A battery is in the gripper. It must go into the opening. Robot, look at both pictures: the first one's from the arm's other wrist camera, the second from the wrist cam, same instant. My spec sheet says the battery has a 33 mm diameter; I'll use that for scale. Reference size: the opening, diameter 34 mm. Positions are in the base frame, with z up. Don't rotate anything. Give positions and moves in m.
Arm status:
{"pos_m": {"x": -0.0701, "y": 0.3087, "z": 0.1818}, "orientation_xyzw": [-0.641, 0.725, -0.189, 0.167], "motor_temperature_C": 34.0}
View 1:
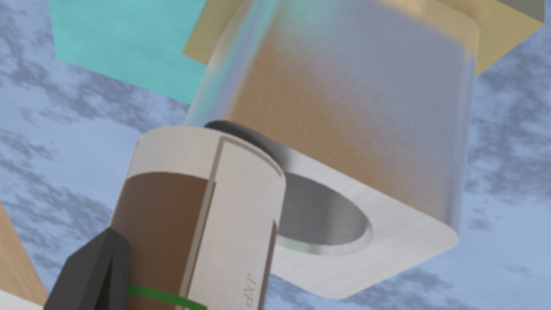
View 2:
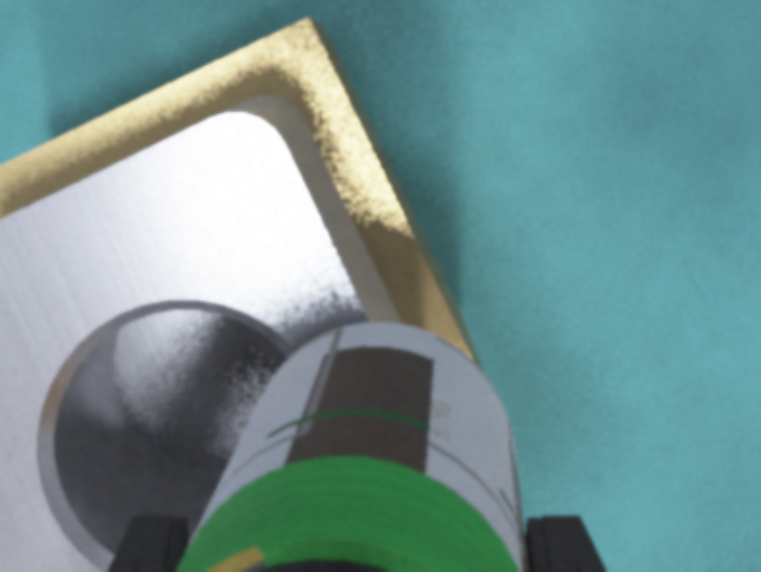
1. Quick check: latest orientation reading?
[-0.641, 0.725, -0.189, 0.167]
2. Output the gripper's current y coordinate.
0.3087 m
